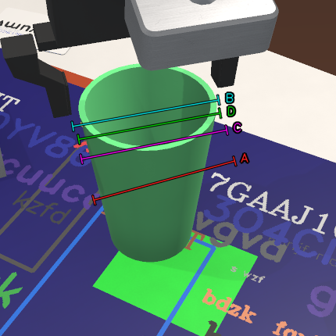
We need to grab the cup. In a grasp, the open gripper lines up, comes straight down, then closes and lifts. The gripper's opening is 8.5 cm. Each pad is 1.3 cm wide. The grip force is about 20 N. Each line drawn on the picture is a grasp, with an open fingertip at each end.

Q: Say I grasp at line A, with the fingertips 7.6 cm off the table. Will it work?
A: No
